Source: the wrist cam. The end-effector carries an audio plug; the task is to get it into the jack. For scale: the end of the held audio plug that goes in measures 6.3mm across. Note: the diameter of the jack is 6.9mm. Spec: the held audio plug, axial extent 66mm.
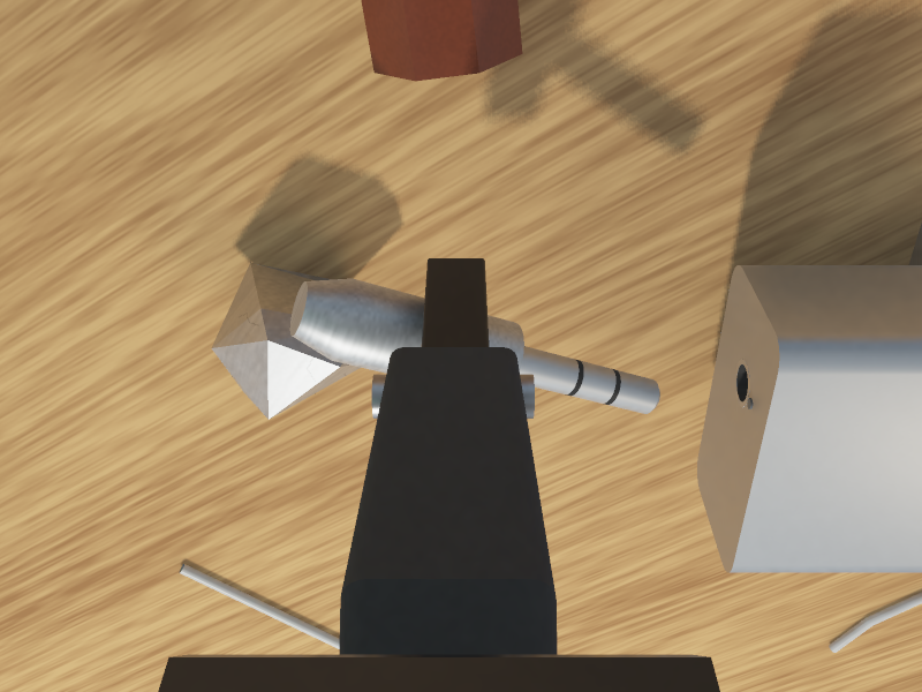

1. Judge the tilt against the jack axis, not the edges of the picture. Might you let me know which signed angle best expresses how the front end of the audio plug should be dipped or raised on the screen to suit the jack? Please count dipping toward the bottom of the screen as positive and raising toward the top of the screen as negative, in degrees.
-12.1°
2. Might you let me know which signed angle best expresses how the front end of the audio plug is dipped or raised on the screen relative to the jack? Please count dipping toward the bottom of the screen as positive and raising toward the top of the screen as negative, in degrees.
+12.1°
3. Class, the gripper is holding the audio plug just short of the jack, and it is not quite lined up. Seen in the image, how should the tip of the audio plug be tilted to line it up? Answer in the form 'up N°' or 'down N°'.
up 12.1°
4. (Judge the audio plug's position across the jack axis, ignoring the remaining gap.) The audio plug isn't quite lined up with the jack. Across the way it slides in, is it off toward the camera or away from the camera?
toward
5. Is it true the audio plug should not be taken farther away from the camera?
No
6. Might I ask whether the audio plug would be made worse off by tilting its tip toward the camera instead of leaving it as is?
No
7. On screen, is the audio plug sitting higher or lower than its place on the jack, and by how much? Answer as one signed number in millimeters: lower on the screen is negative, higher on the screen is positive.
-2.7 mm
